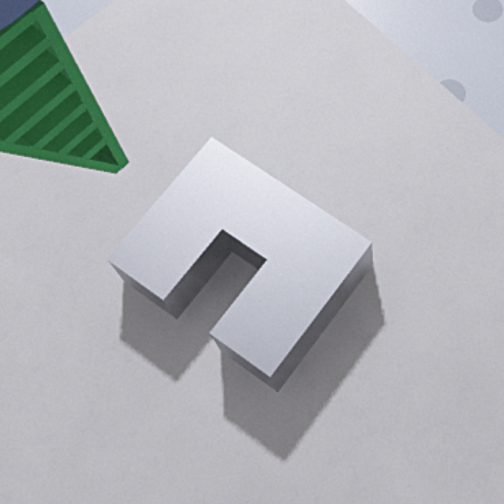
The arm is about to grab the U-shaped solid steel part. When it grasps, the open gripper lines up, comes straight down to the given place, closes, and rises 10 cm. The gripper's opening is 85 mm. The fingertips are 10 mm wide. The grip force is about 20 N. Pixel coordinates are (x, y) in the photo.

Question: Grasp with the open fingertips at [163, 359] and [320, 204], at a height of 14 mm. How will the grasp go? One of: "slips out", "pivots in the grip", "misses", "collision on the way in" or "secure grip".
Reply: secure grip
